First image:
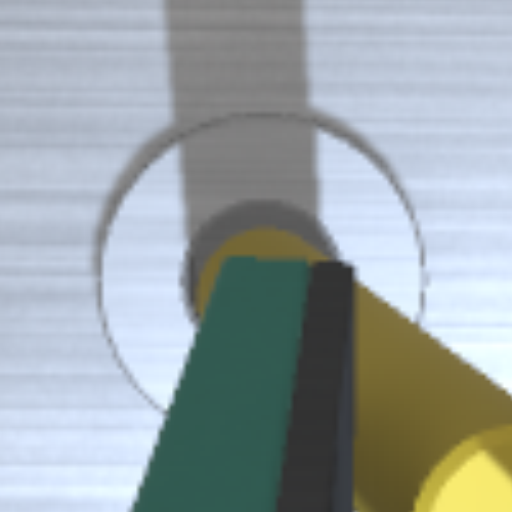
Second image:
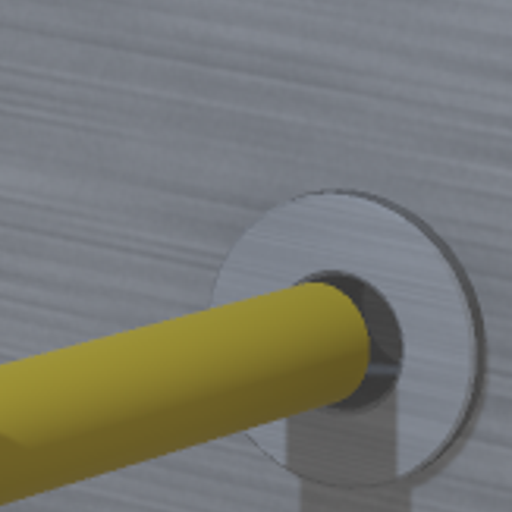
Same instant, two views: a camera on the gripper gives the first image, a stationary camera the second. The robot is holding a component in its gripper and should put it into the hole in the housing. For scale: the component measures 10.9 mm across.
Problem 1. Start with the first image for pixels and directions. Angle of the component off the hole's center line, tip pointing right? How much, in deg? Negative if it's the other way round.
-9
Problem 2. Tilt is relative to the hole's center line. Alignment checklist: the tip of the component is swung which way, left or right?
left
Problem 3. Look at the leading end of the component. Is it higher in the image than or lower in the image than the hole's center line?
lower
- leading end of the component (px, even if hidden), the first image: (262, 294)
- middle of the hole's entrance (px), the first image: (262, 280)
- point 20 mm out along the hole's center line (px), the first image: (261, 318)
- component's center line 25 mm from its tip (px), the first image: (316, 345)
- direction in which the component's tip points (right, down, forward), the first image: [-0.23, 0.02, 0.97]
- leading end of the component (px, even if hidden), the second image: (323, 341)
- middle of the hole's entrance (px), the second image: (337, 343)
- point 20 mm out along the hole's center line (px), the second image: (233, 390)
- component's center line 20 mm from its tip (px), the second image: (187, 381)
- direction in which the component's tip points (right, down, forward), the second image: [0.59, -0.24, 0.77]
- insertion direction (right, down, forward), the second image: [0.45, -0.28, 0.84]
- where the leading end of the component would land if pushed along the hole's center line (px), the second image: (337, 335)
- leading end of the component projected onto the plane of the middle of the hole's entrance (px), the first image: (262, 289)
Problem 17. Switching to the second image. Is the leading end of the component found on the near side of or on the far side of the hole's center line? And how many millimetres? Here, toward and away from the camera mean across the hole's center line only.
near side, 0.4 mm
